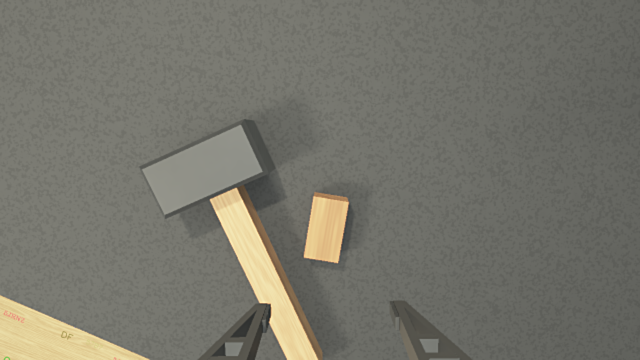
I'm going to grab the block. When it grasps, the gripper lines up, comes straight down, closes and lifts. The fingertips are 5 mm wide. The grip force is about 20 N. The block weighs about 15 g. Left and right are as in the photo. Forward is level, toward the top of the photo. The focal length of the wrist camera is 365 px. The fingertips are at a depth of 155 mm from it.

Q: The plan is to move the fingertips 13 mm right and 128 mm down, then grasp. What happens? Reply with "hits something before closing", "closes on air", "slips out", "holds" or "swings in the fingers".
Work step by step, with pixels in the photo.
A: Open fingertips: (312, 229) and (377, 228)
Their height above the table: 13 mm
Way in: a finger hits the block at (310, 229).
Answer: hits something before closing

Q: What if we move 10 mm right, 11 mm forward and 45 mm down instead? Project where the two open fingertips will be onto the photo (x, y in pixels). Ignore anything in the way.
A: (302, 250) and (394, 248)

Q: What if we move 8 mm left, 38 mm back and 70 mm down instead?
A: (275, 311) and (355, 310)

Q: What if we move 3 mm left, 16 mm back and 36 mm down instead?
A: (276, 304) and (371, 302)

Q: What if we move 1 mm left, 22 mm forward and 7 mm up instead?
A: (266, 265) and (391, 263)
